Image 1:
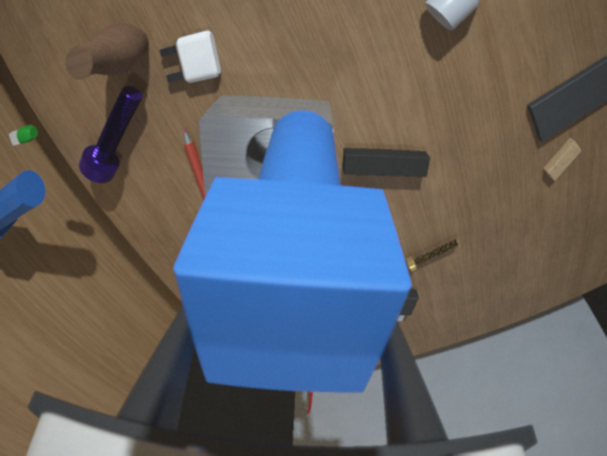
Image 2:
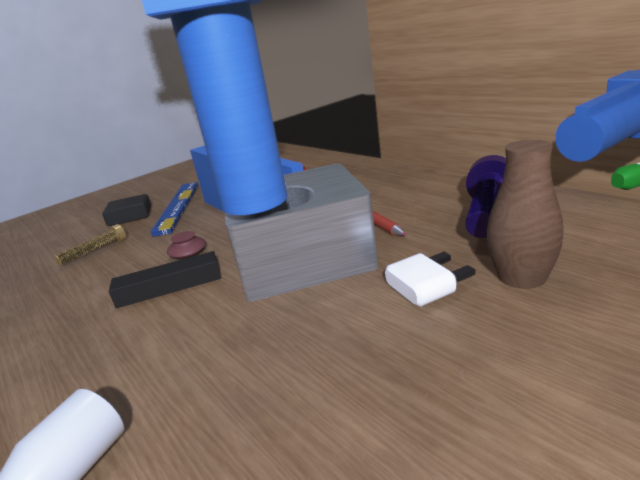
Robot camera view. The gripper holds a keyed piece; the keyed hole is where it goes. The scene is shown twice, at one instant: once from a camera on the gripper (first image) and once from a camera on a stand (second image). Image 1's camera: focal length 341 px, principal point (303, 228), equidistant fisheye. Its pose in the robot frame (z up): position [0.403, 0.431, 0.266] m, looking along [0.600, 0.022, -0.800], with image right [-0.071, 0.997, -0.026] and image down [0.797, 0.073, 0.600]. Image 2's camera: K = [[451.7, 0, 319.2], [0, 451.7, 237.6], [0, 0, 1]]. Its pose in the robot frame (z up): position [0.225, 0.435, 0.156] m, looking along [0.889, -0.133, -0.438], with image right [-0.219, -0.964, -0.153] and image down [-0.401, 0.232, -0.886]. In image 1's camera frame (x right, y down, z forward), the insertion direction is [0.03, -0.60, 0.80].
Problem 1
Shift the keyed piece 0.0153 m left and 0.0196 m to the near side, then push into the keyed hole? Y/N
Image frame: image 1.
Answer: No. That move goes the wrong way. Move the keyed piece 0.0153 m left and 0.0196 m to the far side. Then guide it straight in.
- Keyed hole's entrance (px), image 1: (276, 158)
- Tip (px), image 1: (302, 140)
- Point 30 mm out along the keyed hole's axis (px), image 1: (271, 178)
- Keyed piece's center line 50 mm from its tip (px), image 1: (299, 177)
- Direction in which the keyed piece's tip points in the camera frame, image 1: [0.03, -0.60, 0.80]
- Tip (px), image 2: (254, 201)
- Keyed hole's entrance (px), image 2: (280, 198)
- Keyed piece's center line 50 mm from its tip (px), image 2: (235, 118)
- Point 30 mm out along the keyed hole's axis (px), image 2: (271, 153)
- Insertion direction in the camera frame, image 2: [0.15, 0.89, 0.44]
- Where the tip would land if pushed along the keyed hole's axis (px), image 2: (257, 213)
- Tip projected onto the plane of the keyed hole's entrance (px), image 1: (302, 135)
